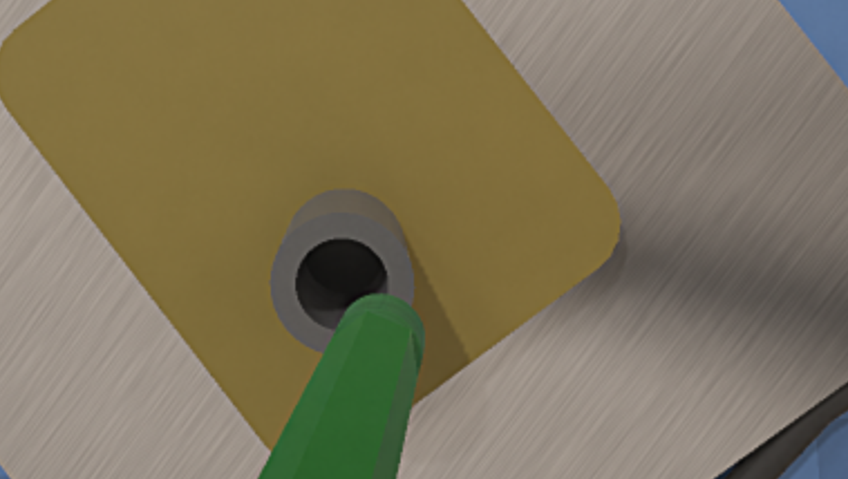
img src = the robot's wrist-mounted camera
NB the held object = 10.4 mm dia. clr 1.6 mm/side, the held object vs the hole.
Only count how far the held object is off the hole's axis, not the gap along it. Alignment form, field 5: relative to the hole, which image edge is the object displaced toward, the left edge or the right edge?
Right edge
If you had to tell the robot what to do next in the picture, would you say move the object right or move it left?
I'd say move it left.
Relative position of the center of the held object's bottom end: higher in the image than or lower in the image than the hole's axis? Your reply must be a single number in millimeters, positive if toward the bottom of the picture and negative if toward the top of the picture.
0
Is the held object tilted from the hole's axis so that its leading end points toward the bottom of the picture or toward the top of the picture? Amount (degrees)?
up, 1°
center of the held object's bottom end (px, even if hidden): [382, 334]
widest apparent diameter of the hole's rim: 94 px
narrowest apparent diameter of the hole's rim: 92 px
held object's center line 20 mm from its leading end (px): [362, 389]
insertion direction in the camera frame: [0.06, -0.02, 1.00]
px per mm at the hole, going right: 6.8
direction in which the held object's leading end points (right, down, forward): [0.19, -0.05, 0.98]
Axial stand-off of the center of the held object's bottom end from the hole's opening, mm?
Hard to tell when looking along the axis: probably 22 to 39 mm. A look from the side would settle it.
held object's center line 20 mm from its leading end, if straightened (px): [387, 385]
